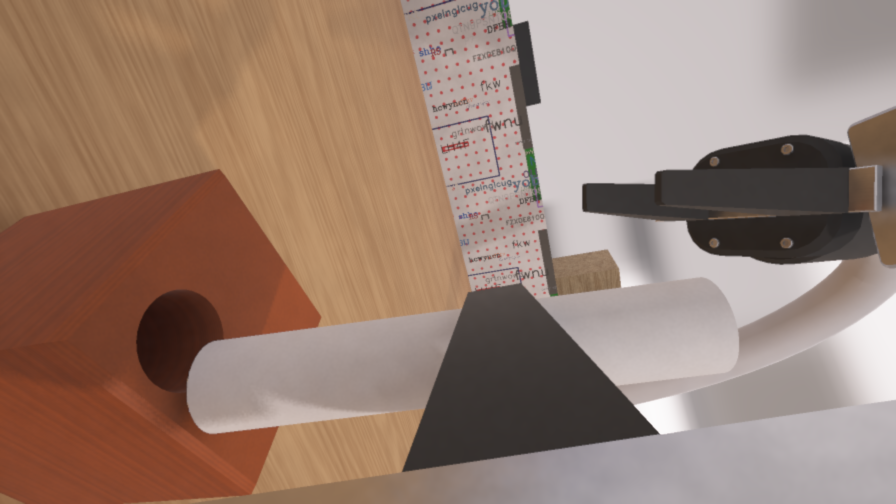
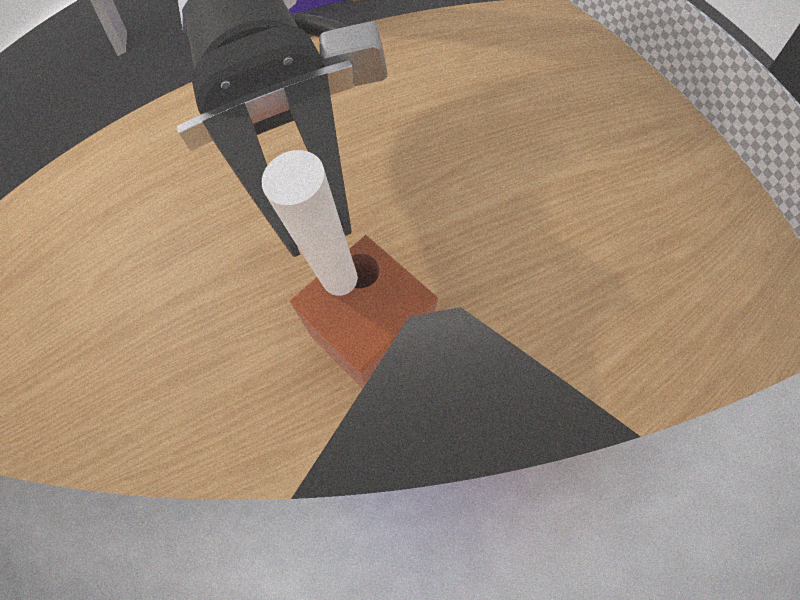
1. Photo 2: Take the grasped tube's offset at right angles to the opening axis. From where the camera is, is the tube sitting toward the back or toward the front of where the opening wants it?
front
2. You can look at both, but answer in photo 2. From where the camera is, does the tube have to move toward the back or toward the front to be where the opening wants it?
back
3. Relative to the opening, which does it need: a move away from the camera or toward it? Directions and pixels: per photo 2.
away
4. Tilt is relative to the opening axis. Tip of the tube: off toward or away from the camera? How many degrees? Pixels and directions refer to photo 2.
Away, 8°
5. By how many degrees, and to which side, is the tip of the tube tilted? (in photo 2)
3° to the right
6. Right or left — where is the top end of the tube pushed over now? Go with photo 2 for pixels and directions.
It is pushed over to the left.
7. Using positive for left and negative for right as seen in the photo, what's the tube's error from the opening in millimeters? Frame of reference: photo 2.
+13.3 mm
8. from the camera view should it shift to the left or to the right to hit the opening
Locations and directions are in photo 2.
to the right
